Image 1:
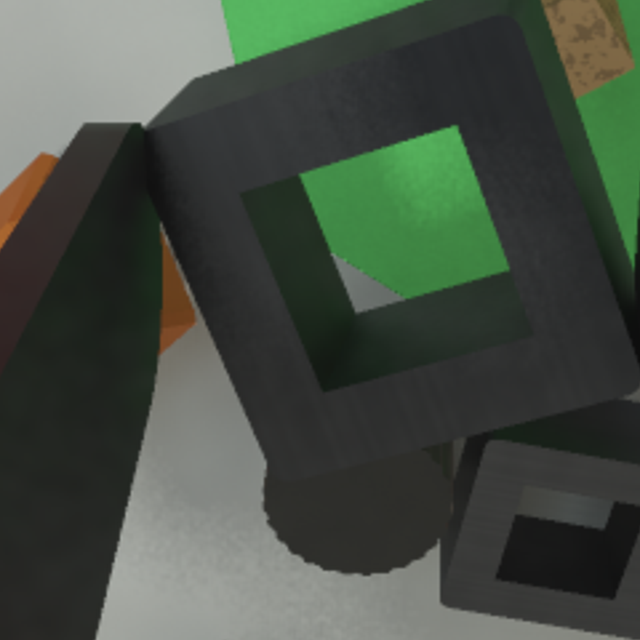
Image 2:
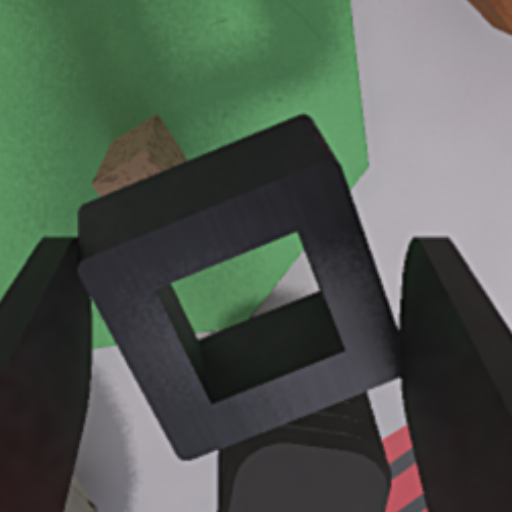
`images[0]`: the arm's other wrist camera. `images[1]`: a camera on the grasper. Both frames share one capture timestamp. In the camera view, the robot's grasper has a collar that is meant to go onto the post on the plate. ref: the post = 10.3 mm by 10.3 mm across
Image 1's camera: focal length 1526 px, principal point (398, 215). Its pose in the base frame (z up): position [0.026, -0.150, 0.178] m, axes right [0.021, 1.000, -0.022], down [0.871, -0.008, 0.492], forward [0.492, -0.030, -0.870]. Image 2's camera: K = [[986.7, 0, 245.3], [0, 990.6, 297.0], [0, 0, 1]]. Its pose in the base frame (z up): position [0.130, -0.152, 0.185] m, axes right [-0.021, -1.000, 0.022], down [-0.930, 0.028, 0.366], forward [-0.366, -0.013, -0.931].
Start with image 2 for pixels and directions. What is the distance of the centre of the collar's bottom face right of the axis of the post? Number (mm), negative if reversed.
15.1
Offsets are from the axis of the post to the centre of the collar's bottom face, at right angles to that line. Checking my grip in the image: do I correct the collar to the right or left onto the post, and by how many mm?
Left, 15.1 mm
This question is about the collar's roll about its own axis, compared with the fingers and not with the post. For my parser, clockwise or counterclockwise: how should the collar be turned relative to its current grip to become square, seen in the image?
clockwise
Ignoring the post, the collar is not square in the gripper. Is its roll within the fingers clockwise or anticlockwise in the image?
Anticlockwise
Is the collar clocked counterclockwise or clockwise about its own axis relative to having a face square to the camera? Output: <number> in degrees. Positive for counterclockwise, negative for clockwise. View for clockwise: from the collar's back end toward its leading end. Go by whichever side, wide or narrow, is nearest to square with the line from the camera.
6
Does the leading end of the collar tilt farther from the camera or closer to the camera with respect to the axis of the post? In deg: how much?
closer, 7°
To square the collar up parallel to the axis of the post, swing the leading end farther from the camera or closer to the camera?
farther
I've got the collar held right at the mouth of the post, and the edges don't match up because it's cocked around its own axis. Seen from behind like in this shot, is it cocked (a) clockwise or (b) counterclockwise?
a
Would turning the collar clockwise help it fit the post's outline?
No.
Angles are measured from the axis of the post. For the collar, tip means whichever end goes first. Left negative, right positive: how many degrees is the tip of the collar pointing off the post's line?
-8°
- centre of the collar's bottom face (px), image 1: (414, 195)
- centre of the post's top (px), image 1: (567, 51)
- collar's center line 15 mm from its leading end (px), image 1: (386, 264)
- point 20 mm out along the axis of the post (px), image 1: (583, 139)
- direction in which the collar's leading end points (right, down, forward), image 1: [0.15, -0.36, 0.92]
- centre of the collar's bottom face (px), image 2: (235, 262)
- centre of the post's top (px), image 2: (137, 194)
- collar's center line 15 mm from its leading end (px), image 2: (253, 321)
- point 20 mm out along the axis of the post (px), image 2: (125, 232)
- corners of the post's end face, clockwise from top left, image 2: (91, 183), (146, 149), (181, 204), (128, 236)
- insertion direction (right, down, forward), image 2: [-0.02, -0.37, 0.93]
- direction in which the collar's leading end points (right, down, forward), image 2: [-0.15, -0.49, 0.86]
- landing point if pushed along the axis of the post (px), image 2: (233, 195)
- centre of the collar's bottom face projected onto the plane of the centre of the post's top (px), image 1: (418, 47)
